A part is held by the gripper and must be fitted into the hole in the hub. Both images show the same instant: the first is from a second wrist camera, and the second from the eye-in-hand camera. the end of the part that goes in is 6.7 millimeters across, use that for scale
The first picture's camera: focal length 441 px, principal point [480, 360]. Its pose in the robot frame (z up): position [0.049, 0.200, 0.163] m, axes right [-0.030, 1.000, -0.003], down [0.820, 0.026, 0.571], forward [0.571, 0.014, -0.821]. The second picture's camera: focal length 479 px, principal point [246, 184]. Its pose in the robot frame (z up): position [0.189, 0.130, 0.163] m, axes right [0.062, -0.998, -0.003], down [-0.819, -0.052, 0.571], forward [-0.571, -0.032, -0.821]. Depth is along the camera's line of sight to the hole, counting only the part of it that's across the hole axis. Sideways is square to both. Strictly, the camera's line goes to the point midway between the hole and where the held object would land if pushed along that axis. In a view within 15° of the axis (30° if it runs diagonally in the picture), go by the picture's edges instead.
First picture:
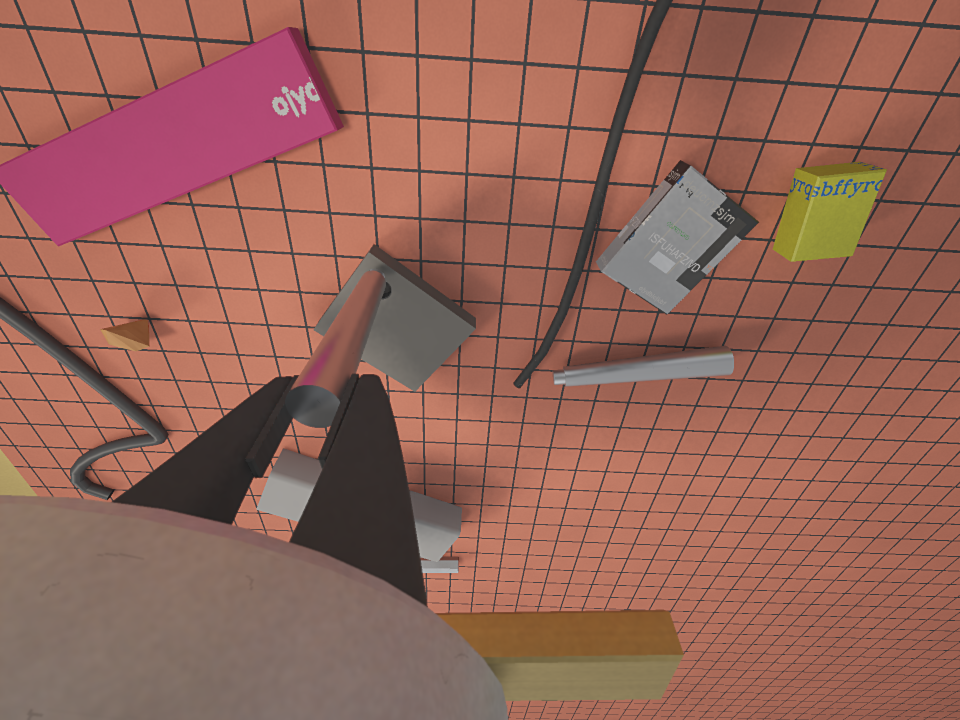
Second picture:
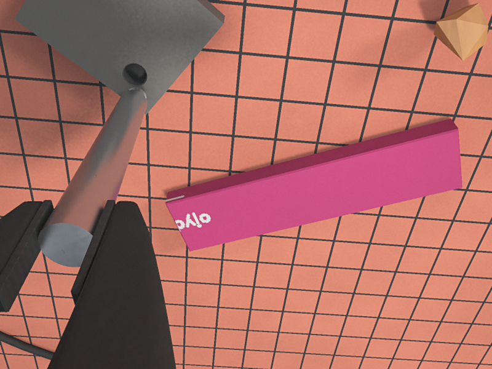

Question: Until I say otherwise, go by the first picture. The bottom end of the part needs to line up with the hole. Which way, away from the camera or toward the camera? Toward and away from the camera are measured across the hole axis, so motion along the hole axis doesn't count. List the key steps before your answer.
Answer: The first picture: leading end at [376, 276], hole at [381, 289]
The second picture: leading end at [136, 96], hole at [134, 75]
Let g be the gap along the axis, d the offset away from the first picture's camera, and s the offset to the right in the first picture
s ≈ -3.5 mm
In the first picture it looks -3.5 mm out along the axis: 0.48 g + 0.88 d + 0.02 s = -3.5
In the second picture it looks 6.0 mm out along the axis: 0.43 g - 0.9 d + 0.02 s = 6.0
Solving: g = 2.8 mm, d = -5.4 mm
Answer: Away

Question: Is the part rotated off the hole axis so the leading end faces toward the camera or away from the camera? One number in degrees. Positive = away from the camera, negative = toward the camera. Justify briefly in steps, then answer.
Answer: Leading end at [376, 276]
50 mm back along its center line: [341, 349]
If it were straight, that would be at [340, 352]
The difference has a component of 2.3 px toward the camera
At about 2.88 px/mm, that's 2.3 / 2.88 = 0.8 mm
Its tail end leans asin(0.8 / 50) = 1° that way, so its leading end points away from the camera
Answer: +1
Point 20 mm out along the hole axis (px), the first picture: [370, 314]
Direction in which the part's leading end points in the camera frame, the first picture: [0.00, -0.56, 0.83]
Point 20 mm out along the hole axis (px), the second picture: [122, 100]
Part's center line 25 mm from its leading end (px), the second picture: [120, 132]
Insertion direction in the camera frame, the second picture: [0.00, -0.57, 0.82]
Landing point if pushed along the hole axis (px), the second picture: [138, 92]
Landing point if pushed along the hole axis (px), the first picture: [377, 273]

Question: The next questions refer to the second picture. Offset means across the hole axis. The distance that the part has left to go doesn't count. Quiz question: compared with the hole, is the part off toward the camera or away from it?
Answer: Away from it
